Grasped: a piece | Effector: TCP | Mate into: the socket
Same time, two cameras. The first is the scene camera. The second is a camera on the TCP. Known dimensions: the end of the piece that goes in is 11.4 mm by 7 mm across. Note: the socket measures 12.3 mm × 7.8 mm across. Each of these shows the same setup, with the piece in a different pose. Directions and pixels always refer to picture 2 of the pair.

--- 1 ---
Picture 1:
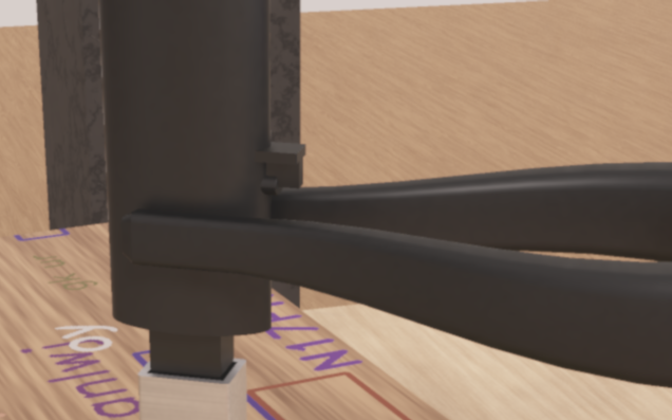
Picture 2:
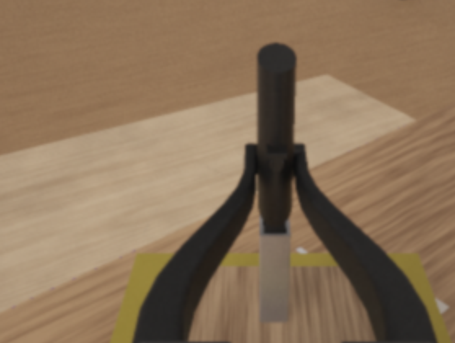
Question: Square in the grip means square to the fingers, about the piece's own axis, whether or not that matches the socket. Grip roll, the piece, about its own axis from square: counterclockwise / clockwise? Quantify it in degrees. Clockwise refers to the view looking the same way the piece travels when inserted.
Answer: 0°
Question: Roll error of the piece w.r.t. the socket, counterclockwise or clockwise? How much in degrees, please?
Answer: 0°
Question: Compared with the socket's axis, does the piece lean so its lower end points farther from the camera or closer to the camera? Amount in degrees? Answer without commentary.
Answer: 0°
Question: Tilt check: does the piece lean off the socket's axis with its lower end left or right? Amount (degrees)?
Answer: 0°
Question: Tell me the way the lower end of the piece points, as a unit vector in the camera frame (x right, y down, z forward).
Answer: [0.00, 0.90, 0.44]

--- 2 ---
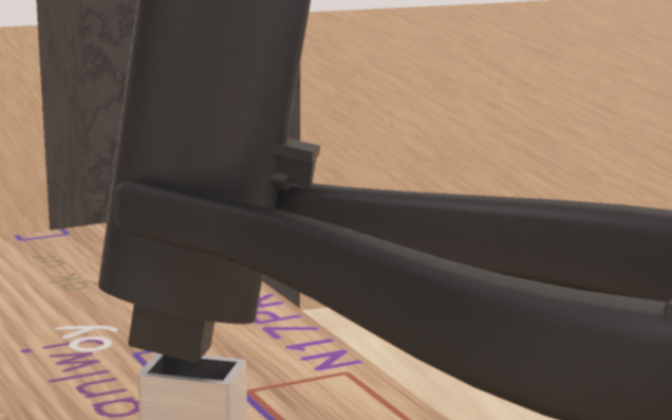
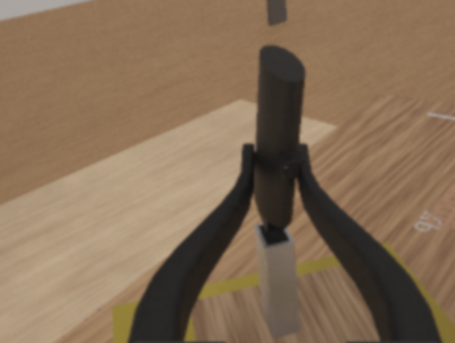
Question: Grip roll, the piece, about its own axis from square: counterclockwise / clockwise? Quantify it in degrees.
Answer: Counterclockwise, 16°
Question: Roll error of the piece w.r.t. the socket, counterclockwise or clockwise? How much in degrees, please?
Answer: Counterclockwise, 1°
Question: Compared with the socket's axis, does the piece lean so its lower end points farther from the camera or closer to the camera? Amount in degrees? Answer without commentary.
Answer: Farther, 8°
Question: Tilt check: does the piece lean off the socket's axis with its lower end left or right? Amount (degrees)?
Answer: Left, 7°
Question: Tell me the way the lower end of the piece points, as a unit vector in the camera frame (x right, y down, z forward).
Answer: [-0.04, 0.86, 0.50]

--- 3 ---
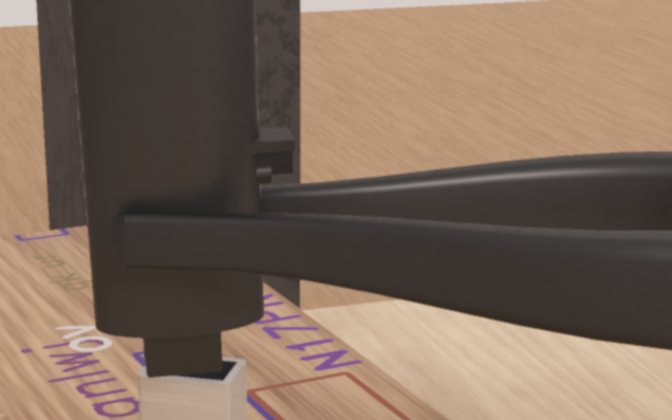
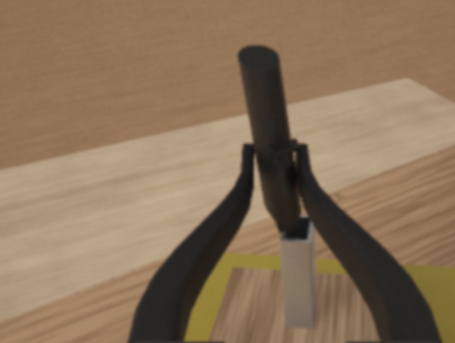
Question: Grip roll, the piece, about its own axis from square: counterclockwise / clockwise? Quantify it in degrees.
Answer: Counterclockwise, 13°
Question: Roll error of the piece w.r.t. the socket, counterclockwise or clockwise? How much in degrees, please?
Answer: Counterclockwise, 23°
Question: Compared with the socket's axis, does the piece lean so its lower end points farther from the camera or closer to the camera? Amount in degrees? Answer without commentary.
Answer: 0°
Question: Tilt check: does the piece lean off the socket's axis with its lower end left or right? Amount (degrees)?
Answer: Right, 5°
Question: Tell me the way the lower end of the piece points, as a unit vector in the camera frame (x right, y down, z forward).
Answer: [0.15, 0.90, 0.42]
